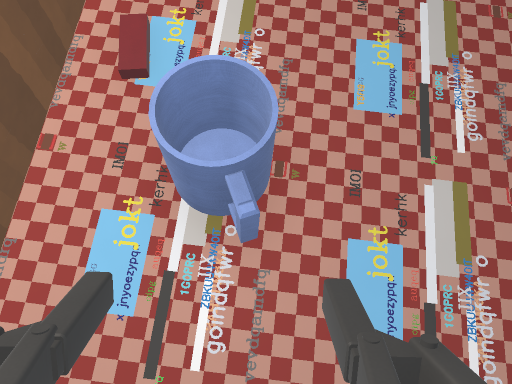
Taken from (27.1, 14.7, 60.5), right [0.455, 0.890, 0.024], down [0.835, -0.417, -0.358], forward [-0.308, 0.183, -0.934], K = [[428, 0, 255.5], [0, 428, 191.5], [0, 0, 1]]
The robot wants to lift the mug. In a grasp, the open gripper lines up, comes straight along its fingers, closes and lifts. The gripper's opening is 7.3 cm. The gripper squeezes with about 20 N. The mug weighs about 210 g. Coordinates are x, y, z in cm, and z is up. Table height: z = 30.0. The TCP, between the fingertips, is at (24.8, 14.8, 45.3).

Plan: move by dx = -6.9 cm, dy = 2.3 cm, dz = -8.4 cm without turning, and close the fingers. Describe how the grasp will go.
It's held firmly, and lifts cleanly.

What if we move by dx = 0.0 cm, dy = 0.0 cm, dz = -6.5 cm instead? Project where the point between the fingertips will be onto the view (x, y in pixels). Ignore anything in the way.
(226, 309)

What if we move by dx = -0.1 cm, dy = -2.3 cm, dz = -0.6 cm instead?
(159, 319)
